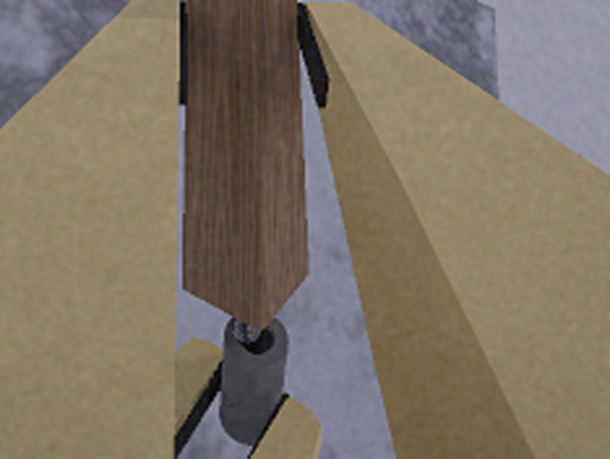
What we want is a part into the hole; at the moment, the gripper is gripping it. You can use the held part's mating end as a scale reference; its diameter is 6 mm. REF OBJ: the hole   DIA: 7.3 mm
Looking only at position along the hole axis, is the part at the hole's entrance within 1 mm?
Yes
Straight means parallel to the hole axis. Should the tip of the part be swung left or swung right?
It should be swung left.
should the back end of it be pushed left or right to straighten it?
right
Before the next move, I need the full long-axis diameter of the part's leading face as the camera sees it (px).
27 px
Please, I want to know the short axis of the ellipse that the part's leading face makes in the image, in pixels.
21 px
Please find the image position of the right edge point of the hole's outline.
[273, 340]
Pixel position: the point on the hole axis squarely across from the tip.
[256, 335]
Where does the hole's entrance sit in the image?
[256, 337]
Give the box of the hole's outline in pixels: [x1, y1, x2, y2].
[239, 322, 273, 352]
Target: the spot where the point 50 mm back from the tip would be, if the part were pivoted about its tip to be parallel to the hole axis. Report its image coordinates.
[261, 150]
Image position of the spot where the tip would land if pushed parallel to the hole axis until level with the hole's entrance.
[246, 333]
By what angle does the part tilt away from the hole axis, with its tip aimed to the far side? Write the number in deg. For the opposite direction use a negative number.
-6
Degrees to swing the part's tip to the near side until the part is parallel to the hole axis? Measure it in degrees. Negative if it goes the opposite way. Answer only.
-6
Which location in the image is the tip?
[246, 332]
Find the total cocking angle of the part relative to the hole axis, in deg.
7 deg
